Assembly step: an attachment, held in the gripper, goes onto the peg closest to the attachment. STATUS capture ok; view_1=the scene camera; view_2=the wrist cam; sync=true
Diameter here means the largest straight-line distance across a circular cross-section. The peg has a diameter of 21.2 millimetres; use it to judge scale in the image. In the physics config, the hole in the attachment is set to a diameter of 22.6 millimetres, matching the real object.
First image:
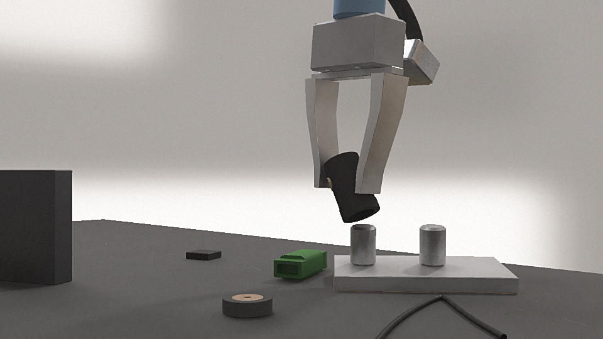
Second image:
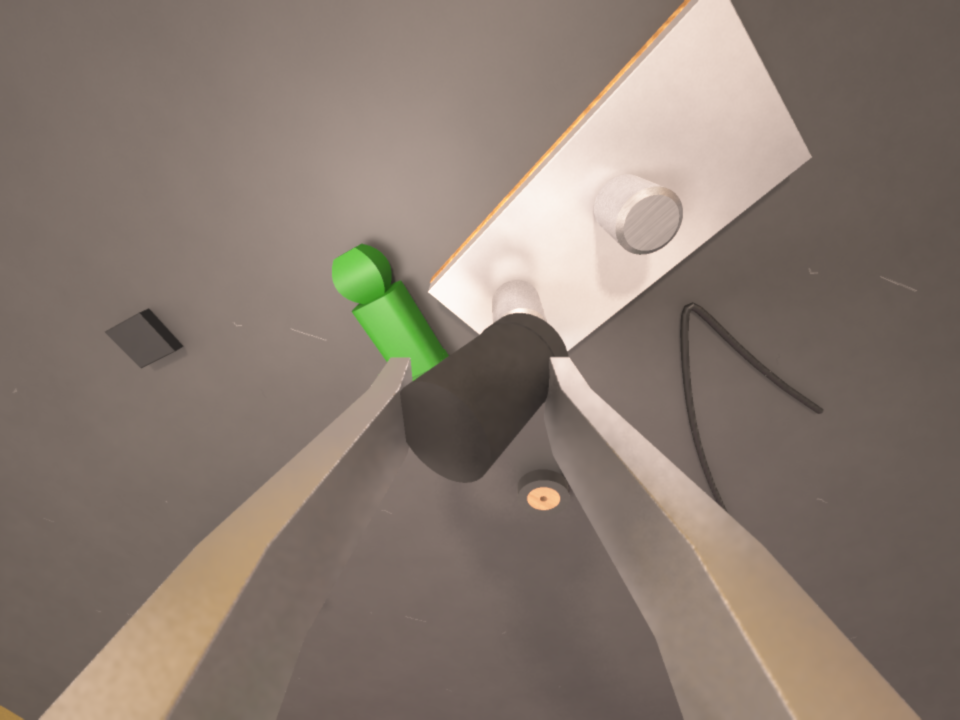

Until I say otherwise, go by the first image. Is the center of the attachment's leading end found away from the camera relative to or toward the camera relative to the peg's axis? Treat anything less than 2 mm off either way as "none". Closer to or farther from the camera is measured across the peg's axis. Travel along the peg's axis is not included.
toward
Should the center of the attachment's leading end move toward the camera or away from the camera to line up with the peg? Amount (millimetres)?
away, 3 mm
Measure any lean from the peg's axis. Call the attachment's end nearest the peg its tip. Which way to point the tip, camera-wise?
Away from the camera.
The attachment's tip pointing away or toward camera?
toward
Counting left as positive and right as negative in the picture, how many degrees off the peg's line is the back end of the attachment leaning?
20°
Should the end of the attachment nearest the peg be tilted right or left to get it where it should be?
left
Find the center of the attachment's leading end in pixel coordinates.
(361,215)
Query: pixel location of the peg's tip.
(363,225)
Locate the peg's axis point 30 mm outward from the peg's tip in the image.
(363,189)
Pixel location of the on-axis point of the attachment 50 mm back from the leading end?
(341,161)
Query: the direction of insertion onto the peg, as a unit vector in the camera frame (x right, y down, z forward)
[0.01, 1.00, 0.08]
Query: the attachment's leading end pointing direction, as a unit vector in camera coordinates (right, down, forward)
[0.31, 0.88, -0.37]
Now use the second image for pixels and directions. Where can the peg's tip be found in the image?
(521,336)
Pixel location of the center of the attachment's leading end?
(526,355)
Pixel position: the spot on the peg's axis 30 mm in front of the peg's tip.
(530,383)
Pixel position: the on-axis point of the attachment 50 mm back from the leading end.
(441,432)
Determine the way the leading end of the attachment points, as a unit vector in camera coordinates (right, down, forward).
[0.54, -0.42, 0.73]
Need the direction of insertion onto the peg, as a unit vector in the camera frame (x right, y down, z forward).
[0.00, -0.54, 0.84]
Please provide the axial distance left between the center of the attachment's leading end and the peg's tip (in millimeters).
9 mm
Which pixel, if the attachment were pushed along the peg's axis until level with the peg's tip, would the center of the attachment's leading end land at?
(523,342)
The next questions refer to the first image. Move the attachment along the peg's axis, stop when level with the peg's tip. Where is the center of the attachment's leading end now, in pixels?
(361,226)
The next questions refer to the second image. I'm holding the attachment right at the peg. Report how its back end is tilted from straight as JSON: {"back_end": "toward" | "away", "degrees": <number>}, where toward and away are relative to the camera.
{"back_end": "toward", "degrees": 11}
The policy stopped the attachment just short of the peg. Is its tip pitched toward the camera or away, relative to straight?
Its tip is pitched away from the camera.
